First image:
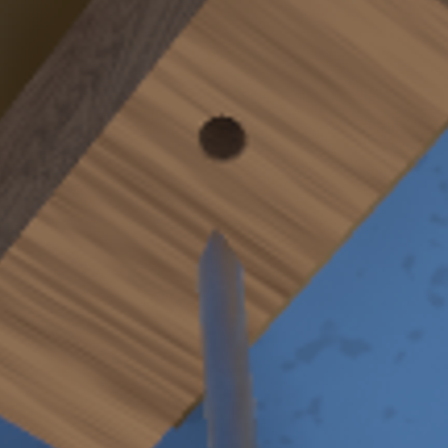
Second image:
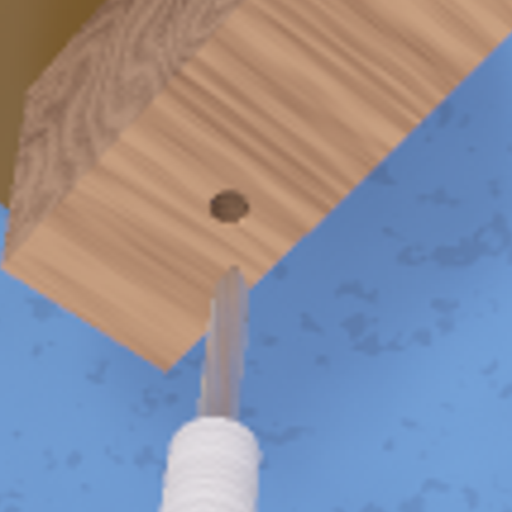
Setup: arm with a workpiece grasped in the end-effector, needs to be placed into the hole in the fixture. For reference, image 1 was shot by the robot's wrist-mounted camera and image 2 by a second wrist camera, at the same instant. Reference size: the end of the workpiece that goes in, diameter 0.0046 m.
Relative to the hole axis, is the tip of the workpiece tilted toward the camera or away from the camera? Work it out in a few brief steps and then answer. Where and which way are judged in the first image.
If it were straight, the workpiece would be seen about 30° from end-on
It's seen about 35° from end-on
Its rear end leans 35 - 30 = 5° away from the camera, so its tip points toward the camera
Final answer: toward

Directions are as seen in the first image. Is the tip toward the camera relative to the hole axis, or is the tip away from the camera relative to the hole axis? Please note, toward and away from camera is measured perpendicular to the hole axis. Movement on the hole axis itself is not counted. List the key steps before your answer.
The first image: tip at x=216, y=229, hole at x=222, y=138
The second image: tip at x=234, y=266, hole at x=229, y=208
Let g be the gap along the axis, d the offset away from the first image's camera, and s the offset to the right in the first image
s ≈ -0.1 mm
In the first image it looks 9.3 mm out along the axis: 0.46 g + 0.89 d = 9.3
In the second image it looks 7.4 mm out along the axis: 0.53 g - 0.84 d - 0.13 s = 7.4
Solving: g = 16.8 mm, d = 1.8 mm
Final answer: away

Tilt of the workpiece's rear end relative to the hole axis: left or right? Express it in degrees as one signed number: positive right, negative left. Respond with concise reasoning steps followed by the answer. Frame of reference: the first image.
Tip at x=216, y=229
30 mm back along its center line: x=231, y=416
If it were straight, that would be at x=205, y=395
The difference has a component of 26.8 px right
At about 10.79 px/mm, that's 26.8 / 10.79 = 2.5 mm
Its rear end leans asin(2.5 / 30) = 5° that way, so its tip points left
Final answer: 5
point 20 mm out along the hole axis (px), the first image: x=216, y=231
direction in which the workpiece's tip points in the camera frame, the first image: [-0.12, -0.67, 0.73]
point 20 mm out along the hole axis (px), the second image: x=232, y=292
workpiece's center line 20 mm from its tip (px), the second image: x=225, y=348
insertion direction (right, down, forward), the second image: [-0.05, -0.61, 0.79]
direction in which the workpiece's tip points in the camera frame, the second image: [0.02, -0.54, 0.84]
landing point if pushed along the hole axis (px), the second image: x=231, y=198
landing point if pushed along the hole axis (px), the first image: x=220, y=153
